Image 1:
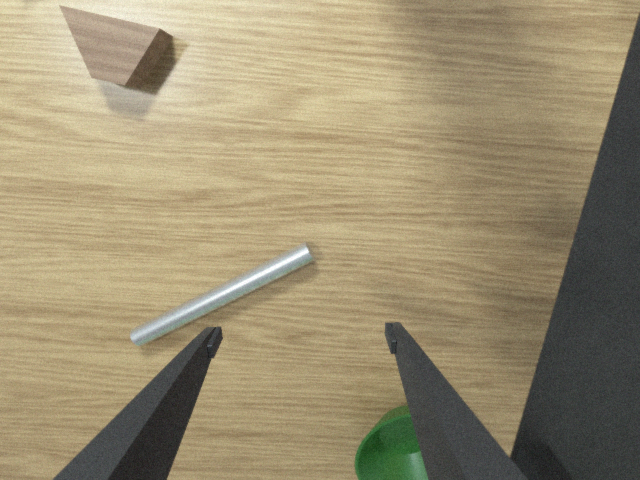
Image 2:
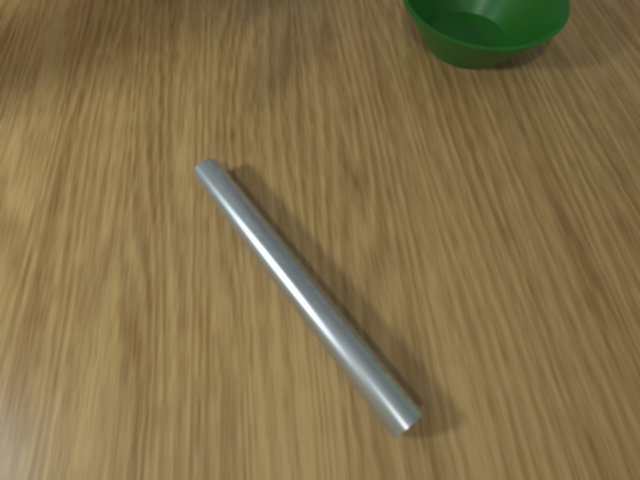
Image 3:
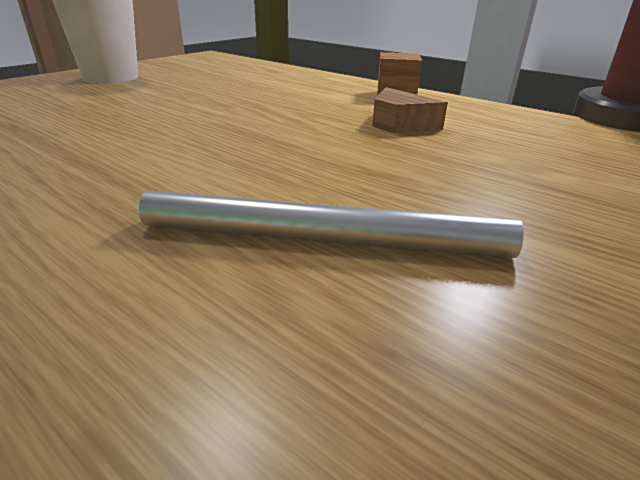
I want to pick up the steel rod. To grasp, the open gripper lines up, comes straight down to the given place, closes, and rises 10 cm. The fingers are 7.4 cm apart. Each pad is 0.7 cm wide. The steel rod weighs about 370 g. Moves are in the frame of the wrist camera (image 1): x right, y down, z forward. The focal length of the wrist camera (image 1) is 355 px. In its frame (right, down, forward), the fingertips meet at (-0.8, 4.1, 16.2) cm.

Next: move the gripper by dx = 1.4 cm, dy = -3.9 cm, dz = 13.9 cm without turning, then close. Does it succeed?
No

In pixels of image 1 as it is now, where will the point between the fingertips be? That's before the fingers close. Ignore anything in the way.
(327, 243)

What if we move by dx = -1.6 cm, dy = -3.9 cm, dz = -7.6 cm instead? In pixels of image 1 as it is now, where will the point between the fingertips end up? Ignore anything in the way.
(223, 250)

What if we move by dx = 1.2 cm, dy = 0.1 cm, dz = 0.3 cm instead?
(330, 330)
